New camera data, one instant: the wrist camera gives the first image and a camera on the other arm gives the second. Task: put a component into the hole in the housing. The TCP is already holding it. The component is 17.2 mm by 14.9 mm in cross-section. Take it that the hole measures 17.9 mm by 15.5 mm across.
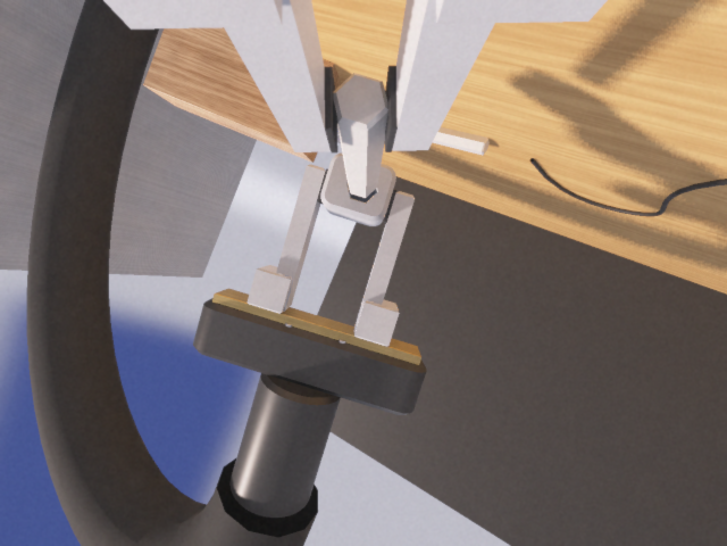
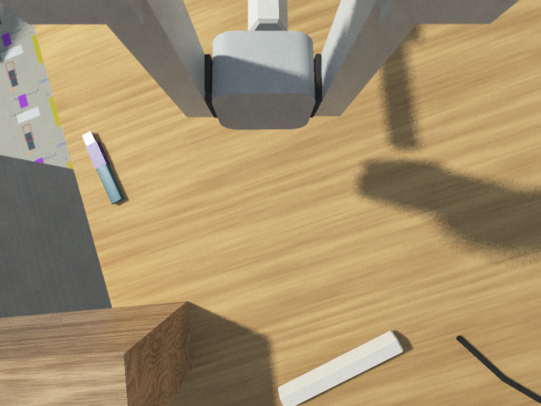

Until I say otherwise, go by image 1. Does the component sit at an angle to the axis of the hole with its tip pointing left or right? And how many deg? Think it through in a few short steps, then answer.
Tip at (362, 183)
50 mm back along its center line: (361, 153)
If it were straight, that would be at (361, 153)
The difference has a component of 0.1 px left
At about 2.44 px/mm, that's 0.1 / 2.44 = 0.0 mm
Its tail end leans asin(0.0 / 50) = 0° that way
Final answer: 0°

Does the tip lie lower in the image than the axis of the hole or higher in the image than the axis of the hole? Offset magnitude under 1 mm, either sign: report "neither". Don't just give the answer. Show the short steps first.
Tip at (362, 183), hole at (362, 187)
Gap along the axis ≈ 9.8 mm
Pushed straight in, it lands at (362, 187)
Its miss has a component of 0.1 px up in the image
Scale that way ≈ 1.75 px/mm
Offset = 0.1 / 1.75 = 0.1 mm
Final answer: neither
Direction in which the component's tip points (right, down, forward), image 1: [0.00, 0.02, 1.00]
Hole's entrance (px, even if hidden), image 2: (268, 55)
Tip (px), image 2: (268, 34)
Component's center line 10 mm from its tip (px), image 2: (267, 13)
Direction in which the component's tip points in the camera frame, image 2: [0.01, 0.99, -0.14]
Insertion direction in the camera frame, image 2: [0.01, 0.99, -0.14]
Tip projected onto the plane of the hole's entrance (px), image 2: (268, 55)
